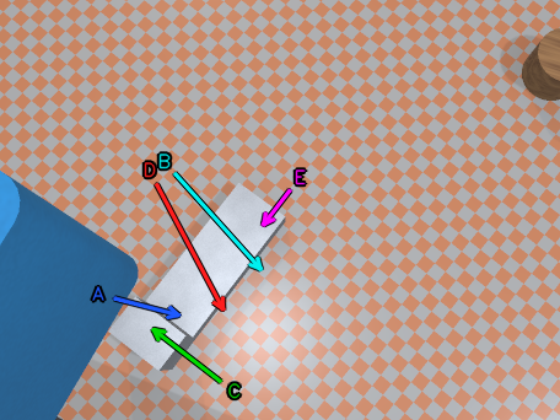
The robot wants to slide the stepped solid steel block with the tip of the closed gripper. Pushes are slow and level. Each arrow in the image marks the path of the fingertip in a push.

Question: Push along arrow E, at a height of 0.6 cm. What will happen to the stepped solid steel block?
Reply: It slides along with almost no turn.
